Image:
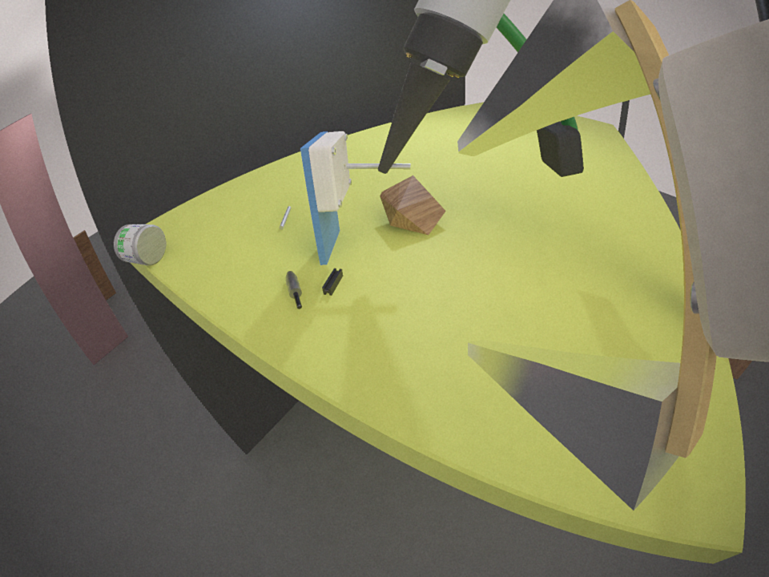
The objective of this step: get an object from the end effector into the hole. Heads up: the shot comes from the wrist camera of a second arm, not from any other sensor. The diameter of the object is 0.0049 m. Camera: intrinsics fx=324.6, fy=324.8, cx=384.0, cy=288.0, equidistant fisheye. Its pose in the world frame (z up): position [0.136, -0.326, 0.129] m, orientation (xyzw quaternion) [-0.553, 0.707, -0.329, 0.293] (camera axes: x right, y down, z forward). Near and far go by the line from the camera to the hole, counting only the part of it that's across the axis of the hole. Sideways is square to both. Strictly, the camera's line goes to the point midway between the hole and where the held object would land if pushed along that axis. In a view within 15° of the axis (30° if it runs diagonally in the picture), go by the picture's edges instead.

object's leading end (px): (346, 166)
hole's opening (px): (344, 167)
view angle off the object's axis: 80°
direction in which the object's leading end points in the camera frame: [-1.00, -0.03, 0.06]
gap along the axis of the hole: 2 mm
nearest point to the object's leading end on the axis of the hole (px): (346, 167)
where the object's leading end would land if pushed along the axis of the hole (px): (344, 166)
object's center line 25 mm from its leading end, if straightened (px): (375, 165)

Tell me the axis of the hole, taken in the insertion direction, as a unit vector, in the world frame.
[0.28, 0.96, 0.00]

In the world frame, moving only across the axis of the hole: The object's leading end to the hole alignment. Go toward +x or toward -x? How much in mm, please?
Can't tell exactly from this view: probably between 6 mm -x and 6 mm +x. A closer look or another angle would help.

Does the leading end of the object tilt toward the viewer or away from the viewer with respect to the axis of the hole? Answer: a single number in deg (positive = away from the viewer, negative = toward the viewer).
0

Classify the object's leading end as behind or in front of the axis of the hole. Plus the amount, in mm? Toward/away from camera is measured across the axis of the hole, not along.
Hard to tell from this view: probably between 6 mm in front and 13 mm behind. I'd look again from closer, or from another side.

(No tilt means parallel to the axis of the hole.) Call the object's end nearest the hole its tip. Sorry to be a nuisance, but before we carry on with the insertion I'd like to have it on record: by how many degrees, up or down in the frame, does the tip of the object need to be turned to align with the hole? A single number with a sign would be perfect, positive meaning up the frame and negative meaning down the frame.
-2°

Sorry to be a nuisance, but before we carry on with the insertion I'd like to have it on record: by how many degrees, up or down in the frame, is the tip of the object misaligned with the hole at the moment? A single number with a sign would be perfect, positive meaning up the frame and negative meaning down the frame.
+2°

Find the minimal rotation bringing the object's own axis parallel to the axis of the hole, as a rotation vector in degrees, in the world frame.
[-2, 1, 0]
